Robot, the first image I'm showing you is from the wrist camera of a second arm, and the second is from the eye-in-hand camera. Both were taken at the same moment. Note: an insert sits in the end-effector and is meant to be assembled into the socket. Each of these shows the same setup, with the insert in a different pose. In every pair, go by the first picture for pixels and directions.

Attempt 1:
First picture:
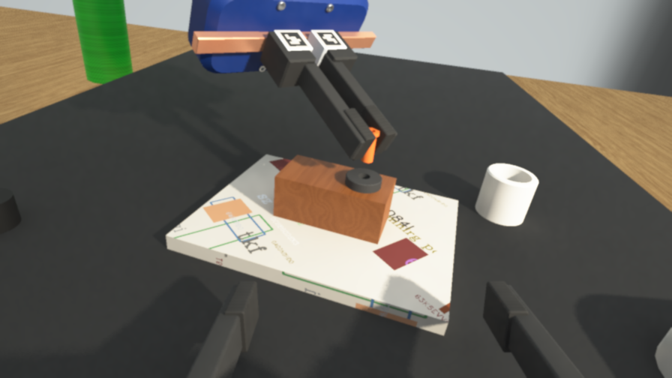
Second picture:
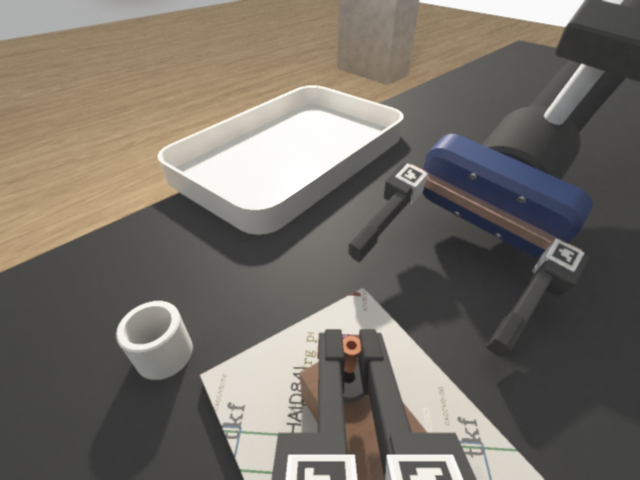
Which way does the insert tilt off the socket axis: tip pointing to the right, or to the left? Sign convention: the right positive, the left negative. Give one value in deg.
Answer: 0
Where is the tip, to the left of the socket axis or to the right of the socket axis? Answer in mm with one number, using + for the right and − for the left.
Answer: 0
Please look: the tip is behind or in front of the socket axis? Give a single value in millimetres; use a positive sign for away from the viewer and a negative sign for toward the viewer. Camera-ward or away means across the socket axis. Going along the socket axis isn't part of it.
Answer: 0

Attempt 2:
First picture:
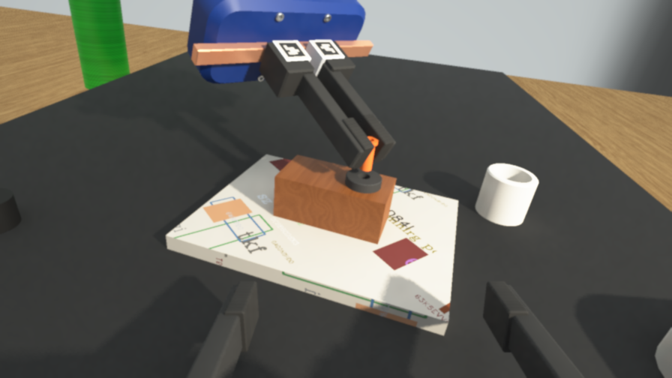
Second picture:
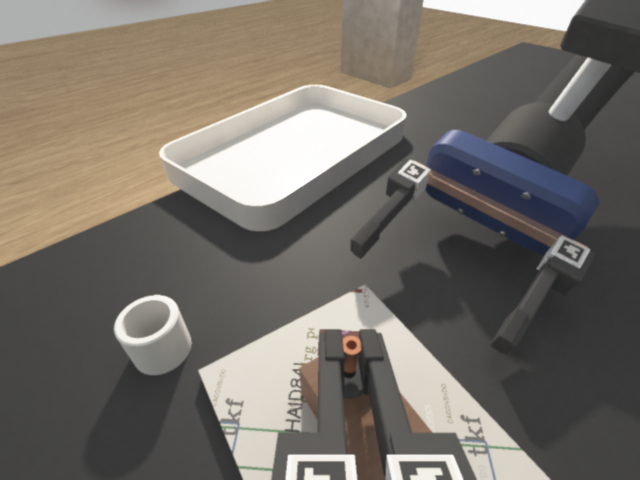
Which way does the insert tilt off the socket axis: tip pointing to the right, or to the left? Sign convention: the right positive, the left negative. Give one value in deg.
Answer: 0
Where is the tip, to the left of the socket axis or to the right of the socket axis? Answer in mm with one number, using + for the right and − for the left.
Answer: 0
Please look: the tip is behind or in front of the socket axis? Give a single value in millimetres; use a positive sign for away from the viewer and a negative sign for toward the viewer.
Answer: 0

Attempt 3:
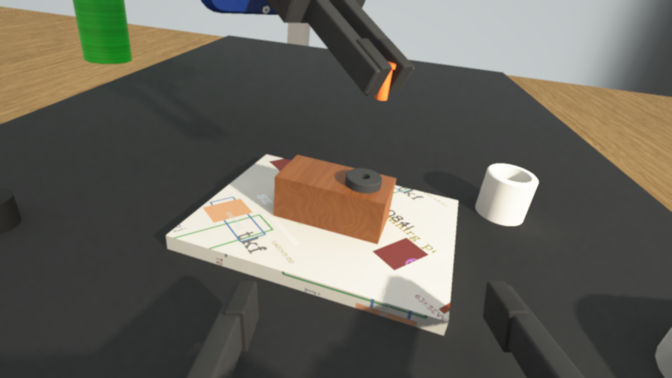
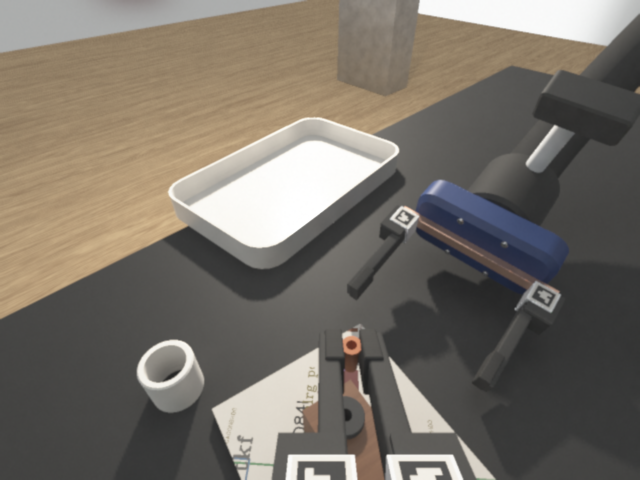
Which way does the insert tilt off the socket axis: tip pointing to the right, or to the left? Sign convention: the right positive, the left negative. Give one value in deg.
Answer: -1
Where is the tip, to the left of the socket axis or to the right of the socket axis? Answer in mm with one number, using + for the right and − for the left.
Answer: 2
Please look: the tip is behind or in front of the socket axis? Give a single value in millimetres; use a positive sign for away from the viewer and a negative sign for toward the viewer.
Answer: -2

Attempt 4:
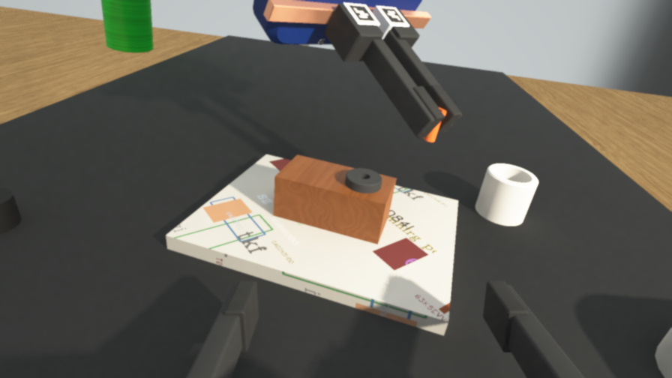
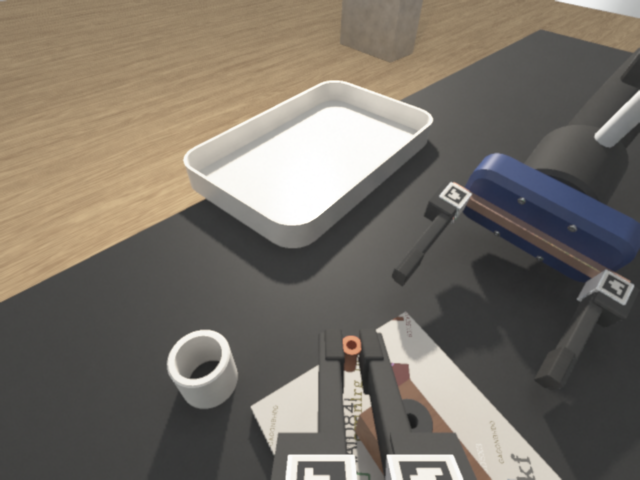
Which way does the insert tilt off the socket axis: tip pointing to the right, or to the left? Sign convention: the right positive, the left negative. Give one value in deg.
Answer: -4
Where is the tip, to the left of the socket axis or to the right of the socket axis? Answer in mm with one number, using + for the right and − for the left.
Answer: 31
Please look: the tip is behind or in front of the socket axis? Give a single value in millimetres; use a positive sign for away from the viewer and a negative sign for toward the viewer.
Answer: 14

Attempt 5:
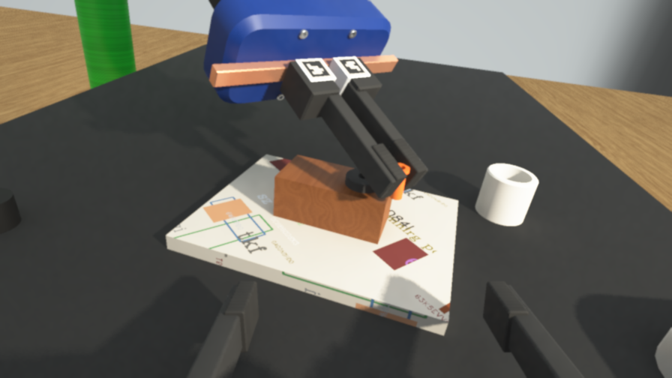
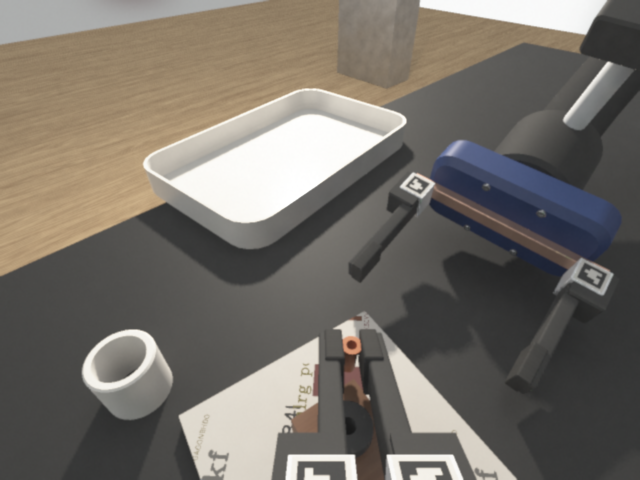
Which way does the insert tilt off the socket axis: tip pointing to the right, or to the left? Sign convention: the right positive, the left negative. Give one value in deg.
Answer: 1
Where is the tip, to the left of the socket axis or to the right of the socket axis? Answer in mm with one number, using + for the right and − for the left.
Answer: 19
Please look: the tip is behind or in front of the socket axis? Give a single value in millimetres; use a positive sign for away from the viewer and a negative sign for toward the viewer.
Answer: -18
